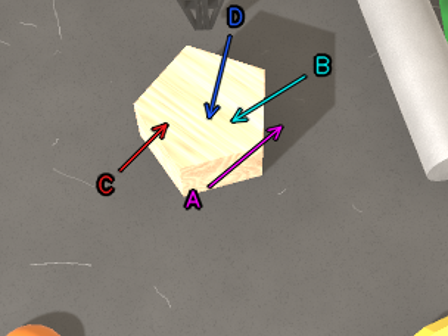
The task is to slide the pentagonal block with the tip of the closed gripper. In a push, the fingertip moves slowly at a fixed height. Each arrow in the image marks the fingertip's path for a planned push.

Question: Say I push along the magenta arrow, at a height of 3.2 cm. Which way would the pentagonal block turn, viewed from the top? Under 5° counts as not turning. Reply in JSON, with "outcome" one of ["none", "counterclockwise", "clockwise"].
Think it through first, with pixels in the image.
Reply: The push goes from (209, 186) to (280, 127).
In the image, it goes mostly right.
The center of mass is at (206, 121). Projected to the push's height, it's at (206, 113).
The push's line passes below the center of mass.
Pushing right, below the center of mass, turns it counterclockwise.
Answer: {"outcome": "counterclockwise"}
